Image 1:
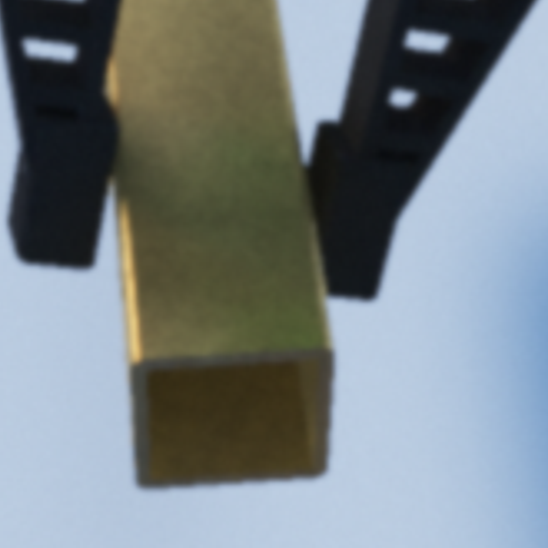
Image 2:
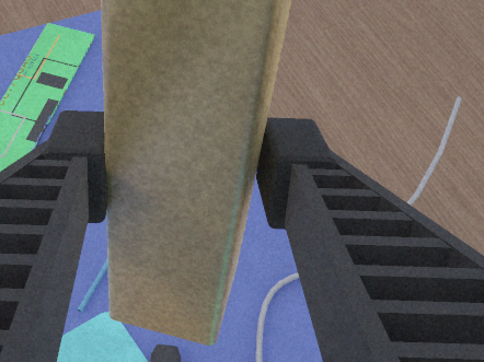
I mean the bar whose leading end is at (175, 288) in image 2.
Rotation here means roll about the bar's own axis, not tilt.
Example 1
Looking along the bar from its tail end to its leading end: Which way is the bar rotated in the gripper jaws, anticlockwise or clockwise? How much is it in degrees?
15° clockwise
